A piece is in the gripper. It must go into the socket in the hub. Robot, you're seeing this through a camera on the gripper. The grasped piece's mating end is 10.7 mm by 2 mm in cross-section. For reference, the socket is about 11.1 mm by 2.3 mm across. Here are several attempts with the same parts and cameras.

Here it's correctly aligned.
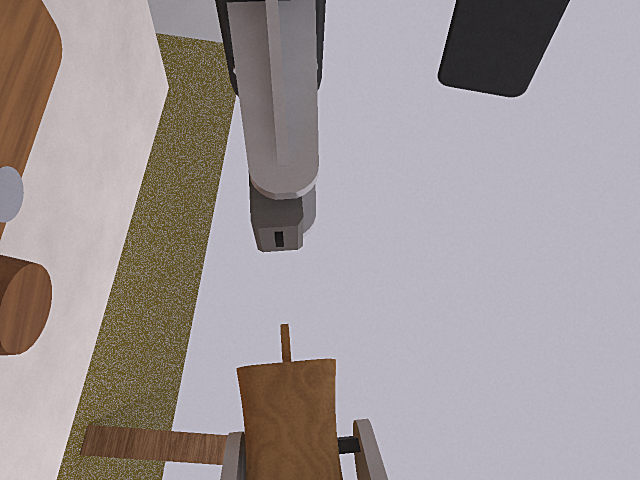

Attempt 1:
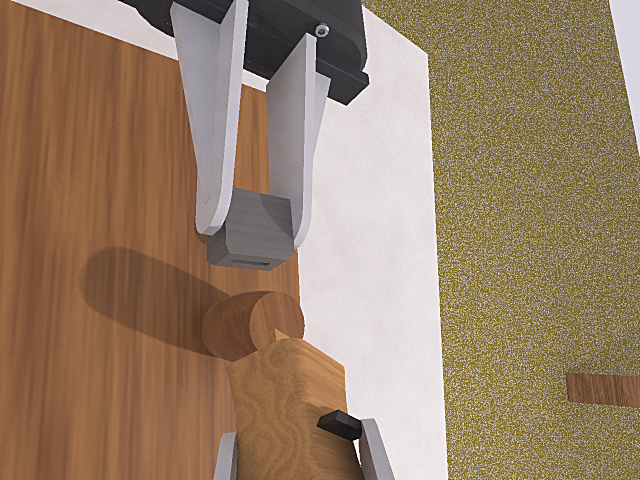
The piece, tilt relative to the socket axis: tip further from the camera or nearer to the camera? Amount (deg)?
22° further

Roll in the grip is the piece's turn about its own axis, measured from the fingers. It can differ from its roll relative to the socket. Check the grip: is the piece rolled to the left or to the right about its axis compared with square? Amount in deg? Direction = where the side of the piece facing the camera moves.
32° left

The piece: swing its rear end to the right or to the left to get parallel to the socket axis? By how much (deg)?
2° left

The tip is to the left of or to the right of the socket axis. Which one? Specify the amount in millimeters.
7.7 mm right

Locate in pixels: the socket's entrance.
(250, 262)
